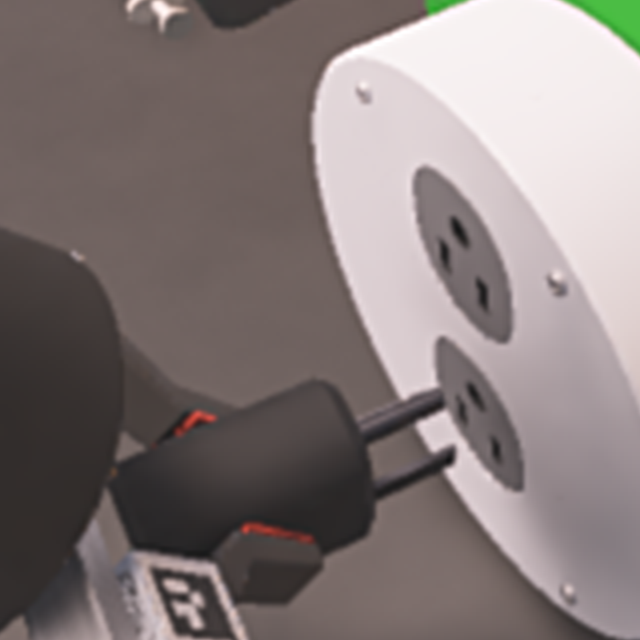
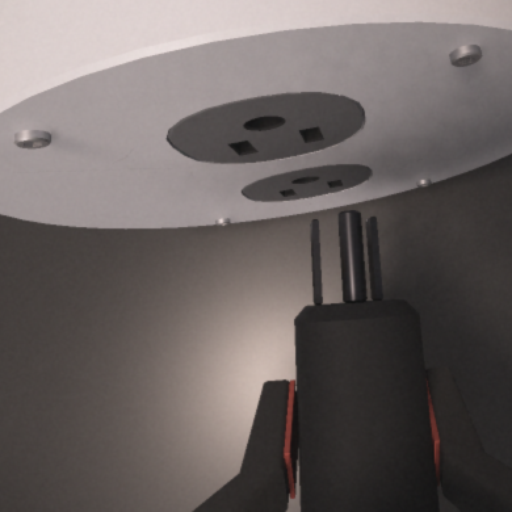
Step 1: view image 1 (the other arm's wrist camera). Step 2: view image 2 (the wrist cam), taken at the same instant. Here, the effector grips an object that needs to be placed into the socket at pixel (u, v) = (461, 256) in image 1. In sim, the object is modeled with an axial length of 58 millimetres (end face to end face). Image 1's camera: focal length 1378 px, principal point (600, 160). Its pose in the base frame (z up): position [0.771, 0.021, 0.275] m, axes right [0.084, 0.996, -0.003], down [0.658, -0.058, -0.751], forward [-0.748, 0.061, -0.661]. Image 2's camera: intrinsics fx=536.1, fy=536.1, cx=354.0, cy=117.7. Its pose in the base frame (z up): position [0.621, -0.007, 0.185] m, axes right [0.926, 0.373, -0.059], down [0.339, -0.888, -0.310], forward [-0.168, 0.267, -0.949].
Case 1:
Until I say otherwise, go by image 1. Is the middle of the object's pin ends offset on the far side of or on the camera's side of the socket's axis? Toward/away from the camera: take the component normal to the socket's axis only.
Far side

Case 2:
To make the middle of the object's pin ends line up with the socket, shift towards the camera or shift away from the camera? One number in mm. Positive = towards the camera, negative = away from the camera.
+16

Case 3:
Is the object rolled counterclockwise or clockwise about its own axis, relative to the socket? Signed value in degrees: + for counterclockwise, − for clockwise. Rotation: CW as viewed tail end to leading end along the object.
-12

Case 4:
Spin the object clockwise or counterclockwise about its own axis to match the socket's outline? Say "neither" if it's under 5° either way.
Counterclockwise

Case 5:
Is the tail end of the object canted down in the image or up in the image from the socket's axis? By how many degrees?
Up, 5°

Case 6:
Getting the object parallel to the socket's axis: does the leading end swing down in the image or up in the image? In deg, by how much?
Up, 5°

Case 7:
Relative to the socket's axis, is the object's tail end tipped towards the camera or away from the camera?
Away

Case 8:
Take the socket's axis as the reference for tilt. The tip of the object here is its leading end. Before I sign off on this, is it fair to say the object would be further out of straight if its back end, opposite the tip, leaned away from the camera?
Yes

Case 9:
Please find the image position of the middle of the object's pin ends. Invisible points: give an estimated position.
(441, 413)

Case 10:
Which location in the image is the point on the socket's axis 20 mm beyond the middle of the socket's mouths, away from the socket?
(365, 305)

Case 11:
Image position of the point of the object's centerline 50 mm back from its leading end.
(180, 532)

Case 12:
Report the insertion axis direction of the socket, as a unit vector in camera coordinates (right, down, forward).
[0.80, -0.40, 0.45]

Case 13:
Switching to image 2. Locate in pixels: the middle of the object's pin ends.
(345, 216)

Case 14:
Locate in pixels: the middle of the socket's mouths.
(272, 133)

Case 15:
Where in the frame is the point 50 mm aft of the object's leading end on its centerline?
(363, 488)

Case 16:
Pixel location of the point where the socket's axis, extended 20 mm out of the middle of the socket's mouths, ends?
(288, 250)

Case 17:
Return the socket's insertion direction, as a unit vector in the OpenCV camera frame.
[-0.18, -0.93, 0.32]

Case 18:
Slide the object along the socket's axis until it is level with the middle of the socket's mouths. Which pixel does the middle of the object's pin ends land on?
(335, 160)

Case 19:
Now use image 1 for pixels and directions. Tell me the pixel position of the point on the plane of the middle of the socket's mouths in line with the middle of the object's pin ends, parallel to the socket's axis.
(496, 381)
